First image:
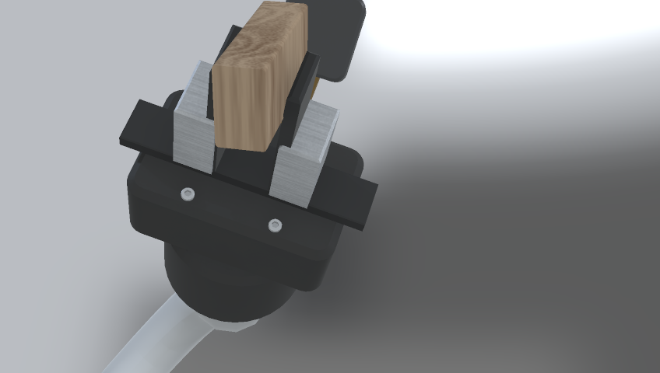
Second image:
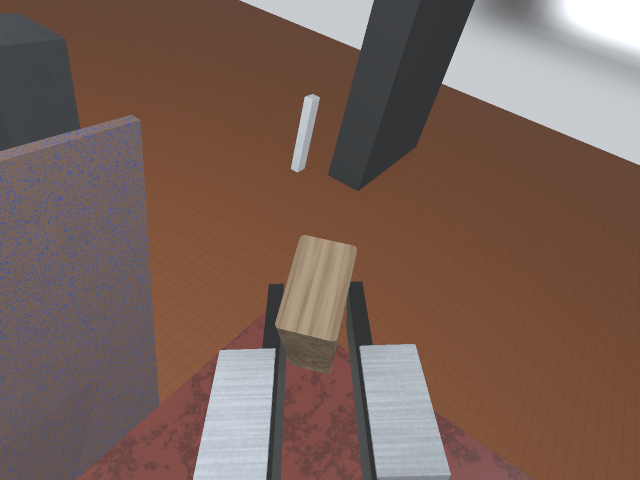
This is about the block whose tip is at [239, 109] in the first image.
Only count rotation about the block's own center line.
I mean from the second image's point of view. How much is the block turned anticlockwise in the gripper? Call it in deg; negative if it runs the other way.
-15
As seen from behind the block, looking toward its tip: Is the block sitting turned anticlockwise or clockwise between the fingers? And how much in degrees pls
15 degrees clockwise
